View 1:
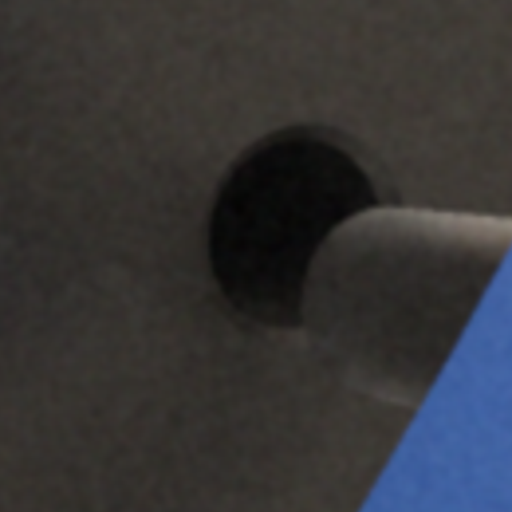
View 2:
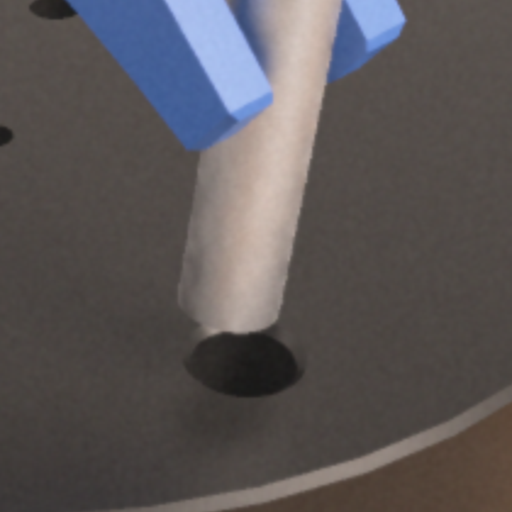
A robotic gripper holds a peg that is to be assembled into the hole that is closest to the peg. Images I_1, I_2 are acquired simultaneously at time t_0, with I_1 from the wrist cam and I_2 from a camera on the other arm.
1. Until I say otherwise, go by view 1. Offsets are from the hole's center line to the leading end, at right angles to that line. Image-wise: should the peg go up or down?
Up
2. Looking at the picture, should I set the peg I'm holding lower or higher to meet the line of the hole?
higher
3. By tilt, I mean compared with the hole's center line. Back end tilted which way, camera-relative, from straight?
Toward the camera.
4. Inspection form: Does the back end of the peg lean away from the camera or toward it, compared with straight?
The back end leans 6.1° toward the camera.
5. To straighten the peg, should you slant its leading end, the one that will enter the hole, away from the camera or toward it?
toward
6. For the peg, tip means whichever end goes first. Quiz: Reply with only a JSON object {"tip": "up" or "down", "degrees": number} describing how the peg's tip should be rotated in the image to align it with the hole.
{"tip": "up", "degrees": 4.8}
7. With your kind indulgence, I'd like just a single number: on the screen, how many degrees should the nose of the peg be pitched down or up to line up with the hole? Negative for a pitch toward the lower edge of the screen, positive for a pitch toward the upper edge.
+4.8°
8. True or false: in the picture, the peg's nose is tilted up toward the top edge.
False
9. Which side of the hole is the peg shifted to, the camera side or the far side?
The far side, 1.6 mm.
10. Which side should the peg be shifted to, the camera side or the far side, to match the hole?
The camera side, 1.6 mm.
